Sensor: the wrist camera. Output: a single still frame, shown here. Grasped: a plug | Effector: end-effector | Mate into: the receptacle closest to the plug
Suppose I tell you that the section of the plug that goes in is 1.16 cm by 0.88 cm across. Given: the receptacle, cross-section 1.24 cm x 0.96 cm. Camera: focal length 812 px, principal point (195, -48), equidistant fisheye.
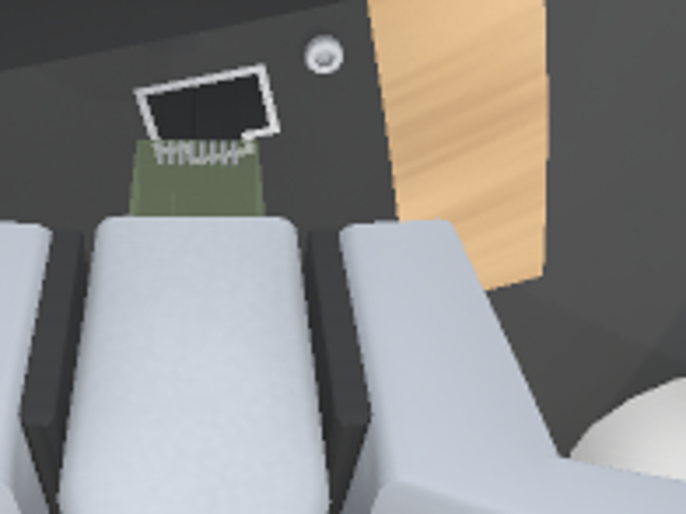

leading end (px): (197, 165)
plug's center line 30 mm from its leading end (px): (195, 421)
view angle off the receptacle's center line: 35°
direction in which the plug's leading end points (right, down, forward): [0.01, -0.40, 0.92]
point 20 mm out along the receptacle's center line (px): (209, 238)
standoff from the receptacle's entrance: 10.1 mm
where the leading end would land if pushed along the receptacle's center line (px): (197, 108)

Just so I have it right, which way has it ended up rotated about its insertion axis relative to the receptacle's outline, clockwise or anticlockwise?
Clockwise

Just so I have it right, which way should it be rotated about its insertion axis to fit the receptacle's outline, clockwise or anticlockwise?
Anticlockwise

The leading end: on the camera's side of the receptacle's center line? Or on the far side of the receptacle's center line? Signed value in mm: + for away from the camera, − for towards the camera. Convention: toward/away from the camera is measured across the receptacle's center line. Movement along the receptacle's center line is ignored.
-0.5
